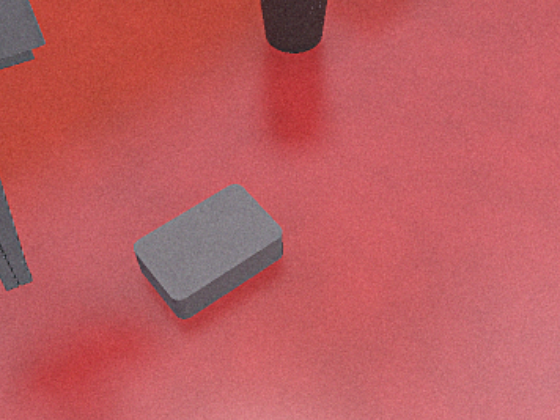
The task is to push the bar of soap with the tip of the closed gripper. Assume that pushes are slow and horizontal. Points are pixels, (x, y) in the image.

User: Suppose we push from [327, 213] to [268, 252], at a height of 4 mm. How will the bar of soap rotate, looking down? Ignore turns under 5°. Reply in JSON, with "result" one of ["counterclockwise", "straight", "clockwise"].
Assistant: {"result": "clockwise"}
